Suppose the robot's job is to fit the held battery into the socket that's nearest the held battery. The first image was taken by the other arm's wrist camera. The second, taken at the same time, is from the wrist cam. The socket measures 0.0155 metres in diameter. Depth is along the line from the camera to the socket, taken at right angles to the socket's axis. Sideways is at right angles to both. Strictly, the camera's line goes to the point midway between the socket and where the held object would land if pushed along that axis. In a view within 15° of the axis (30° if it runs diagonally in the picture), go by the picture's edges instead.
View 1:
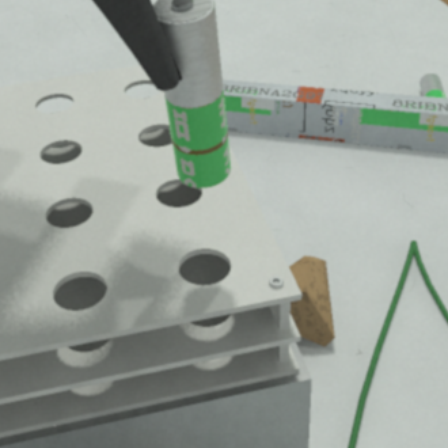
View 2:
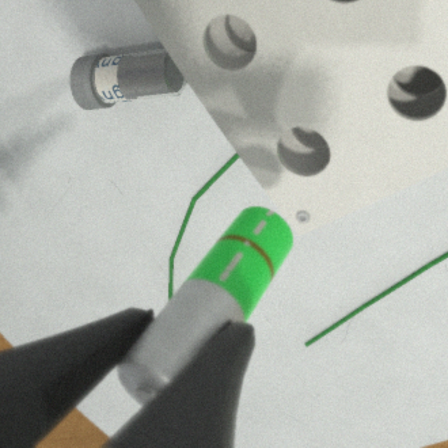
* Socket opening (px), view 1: [204, 266]
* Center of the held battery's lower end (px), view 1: [204, 170]
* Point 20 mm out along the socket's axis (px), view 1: [201, 212]
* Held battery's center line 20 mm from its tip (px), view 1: [196, 111]
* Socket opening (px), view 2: [303, 152]
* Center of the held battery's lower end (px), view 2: [265, 232]
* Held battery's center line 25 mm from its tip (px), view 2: [215, 302]
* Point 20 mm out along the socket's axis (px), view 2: [285, 189]
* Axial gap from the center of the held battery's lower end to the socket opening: 36 mm
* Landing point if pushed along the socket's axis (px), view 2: [299, 158]
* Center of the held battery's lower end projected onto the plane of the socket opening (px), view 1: [209, 270]
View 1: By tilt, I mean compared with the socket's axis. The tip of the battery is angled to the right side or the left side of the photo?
It is angled to the right side.
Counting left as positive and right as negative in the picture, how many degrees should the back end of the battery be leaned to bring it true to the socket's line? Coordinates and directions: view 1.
-3°
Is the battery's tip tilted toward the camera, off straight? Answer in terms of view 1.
No.
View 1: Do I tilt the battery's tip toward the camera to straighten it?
Yes.
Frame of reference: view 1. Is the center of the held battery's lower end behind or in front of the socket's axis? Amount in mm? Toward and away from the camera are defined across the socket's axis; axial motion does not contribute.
2 mm in front
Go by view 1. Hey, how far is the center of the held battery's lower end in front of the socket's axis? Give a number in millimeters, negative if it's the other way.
2
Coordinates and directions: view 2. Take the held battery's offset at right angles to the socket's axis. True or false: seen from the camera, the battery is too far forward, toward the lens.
False
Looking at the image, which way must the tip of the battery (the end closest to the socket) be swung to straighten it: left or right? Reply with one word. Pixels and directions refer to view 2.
left
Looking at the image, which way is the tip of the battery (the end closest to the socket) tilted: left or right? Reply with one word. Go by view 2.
right
